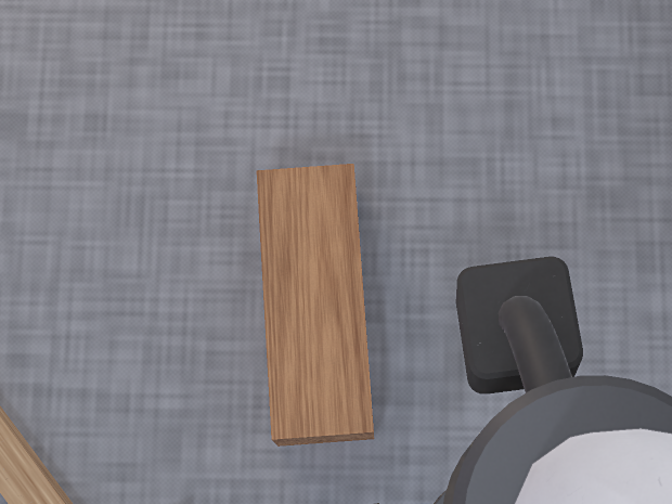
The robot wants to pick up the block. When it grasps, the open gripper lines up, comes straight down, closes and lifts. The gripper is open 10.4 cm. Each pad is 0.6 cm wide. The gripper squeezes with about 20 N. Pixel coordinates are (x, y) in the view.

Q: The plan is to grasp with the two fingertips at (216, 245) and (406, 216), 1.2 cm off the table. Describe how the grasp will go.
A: It's held firmly, and lifts cleanly.
